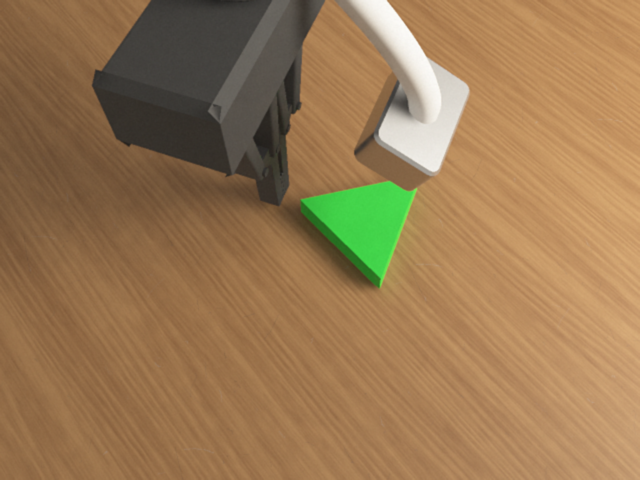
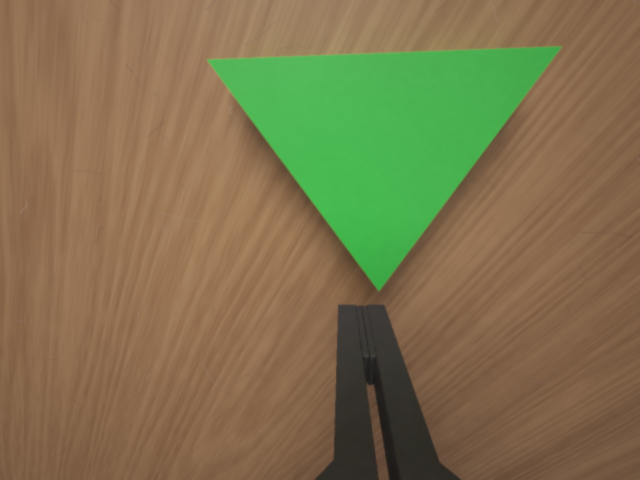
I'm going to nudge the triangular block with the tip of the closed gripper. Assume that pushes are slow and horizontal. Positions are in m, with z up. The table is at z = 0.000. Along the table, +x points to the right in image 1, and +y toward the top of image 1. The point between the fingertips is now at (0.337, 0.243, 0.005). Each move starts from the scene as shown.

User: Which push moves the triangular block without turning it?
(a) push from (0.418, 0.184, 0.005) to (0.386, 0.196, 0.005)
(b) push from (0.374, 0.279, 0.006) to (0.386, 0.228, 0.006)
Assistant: (b)

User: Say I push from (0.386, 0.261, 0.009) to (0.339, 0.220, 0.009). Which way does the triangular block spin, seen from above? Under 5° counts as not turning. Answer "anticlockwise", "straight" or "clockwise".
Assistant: anticlockwise

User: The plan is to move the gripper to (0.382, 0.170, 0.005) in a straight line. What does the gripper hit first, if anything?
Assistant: The triangular block

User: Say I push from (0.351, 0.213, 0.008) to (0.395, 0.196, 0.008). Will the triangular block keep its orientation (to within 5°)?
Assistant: No.

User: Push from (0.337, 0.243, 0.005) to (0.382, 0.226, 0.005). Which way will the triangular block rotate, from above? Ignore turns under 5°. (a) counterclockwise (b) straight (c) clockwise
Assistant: a

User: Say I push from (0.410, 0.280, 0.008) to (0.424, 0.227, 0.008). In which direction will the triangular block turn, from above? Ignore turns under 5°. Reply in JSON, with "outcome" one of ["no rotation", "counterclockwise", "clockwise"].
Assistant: {"outcome": "clockwise"}

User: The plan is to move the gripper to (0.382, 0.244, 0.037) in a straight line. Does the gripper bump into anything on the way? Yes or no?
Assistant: No

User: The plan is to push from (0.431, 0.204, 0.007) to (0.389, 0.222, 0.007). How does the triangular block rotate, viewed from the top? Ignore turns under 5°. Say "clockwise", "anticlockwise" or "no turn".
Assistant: no turn
